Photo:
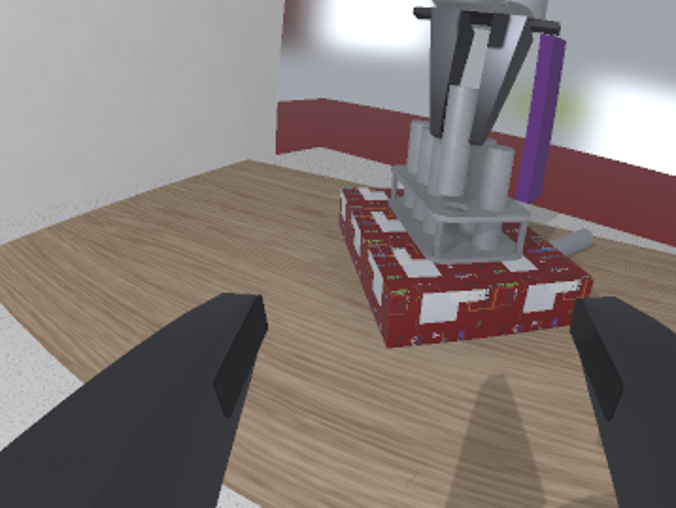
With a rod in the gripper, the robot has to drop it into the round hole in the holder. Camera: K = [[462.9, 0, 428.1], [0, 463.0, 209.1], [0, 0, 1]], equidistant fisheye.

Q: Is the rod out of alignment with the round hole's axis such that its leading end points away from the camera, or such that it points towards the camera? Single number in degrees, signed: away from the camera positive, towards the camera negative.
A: -3

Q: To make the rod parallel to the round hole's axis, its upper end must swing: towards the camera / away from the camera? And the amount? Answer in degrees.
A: towards, 3 degrees

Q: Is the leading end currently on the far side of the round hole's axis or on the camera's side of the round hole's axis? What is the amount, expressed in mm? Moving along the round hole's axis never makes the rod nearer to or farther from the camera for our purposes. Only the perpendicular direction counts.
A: Hard to tell from this view: somewhere between 5.0 mm to the camera's side and 12.0 mm to the far side. I'd look again from closer, or from another side.
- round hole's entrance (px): [454, 206]
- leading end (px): [449, 192]
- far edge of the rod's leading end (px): [449, 189]
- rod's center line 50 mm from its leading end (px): [460, 117]
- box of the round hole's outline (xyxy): [439, 201, 468, 211]
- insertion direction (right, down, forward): [-0.11, 0.94, 0.33]
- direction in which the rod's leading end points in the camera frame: [-0.13, 0.95, 0.28]
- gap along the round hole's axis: 7.8 mm
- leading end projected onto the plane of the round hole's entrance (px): [447, 203]
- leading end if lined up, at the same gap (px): [455, 195]
